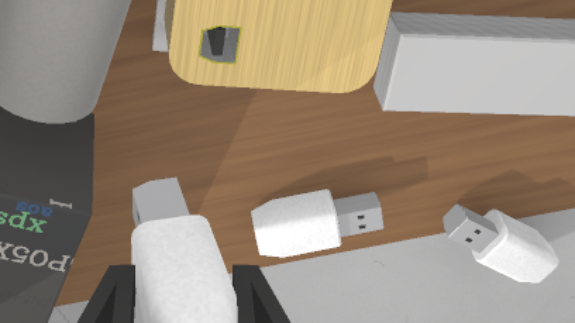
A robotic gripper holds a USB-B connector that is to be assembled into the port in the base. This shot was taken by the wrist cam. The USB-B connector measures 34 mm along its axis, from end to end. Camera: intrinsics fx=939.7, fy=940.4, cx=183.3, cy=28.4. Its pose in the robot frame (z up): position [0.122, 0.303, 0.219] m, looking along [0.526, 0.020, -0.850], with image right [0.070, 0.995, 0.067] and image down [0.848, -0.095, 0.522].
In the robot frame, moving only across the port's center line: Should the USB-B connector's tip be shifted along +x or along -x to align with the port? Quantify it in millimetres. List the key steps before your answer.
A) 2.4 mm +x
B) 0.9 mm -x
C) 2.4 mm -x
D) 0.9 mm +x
Move right ≈ 16.5 mm, along [-0.06, 1.00, -0.02]
Move to the far side ≈ 3.4 mm, along [0.99, 0.06, 0.08]
x: 16.5 × -0.06 + 3.4 × 0.99 = 2.4 mm
Answer: A
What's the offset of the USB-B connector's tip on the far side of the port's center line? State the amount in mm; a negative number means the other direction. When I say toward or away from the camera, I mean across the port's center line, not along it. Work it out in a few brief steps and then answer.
Tip at (154, 198), port at (219, 44)
Gap along the axis ≈ 55.0 mm
Pushed straight in, it lands at (141, 42)
Its miss has a component of 14.1 px to the near side
Scale that way ≈ 4.08 px/mm
Offset = 14.1 / 4.08 = 3.5 mm
Answer: -3.5
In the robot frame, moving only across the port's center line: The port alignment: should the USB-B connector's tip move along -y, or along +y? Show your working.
Move right ≈ 16.5 mm, along [-0.06, 1.00, -0.02]
Move to the far side ≈ 3.4 mm, along [0.99, 0.06, 0.08]
y: 16.5 × 1.0 + 3.4 × 0.06 = 16.7 mm
Answer: +y
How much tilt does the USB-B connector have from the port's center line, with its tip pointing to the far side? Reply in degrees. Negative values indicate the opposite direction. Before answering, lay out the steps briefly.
If it were straight, the USB-B connector would be seen about 37° from end-on
It's seen about 41° from end-on
Its rear end leans 41 - 37 = 4° to the far side, so its tip points to the near side
Answer: -4
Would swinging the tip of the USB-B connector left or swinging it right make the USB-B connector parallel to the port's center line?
right
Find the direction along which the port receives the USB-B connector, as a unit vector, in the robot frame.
[0.08, -0.02, -1.00]
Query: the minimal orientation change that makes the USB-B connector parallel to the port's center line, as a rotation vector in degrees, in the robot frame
[8, -3, 1]
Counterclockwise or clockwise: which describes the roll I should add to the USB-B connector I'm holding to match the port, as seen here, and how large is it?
Clockwise, 6°.
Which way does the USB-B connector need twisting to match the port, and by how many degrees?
Clockwise, 6°
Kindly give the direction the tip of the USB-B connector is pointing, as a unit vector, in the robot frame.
[0.02, -0.16, -0.99]
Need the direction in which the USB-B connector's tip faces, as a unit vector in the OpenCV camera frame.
[-0.22, -0.48, 0.85]
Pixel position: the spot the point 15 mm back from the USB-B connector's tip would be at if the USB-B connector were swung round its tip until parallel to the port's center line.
(159, 260)
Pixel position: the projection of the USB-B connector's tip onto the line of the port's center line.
(256, 199)
